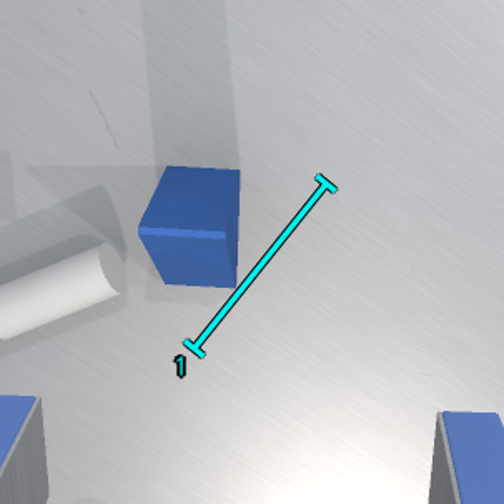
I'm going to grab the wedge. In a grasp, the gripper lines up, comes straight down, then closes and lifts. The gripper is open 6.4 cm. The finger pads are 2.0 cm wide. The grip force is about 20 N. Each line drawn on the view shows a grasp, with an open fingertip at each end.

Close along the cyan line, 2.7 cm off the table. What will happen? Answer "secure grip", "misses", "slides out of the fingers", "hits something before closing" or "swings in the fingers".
slides out of the fingers
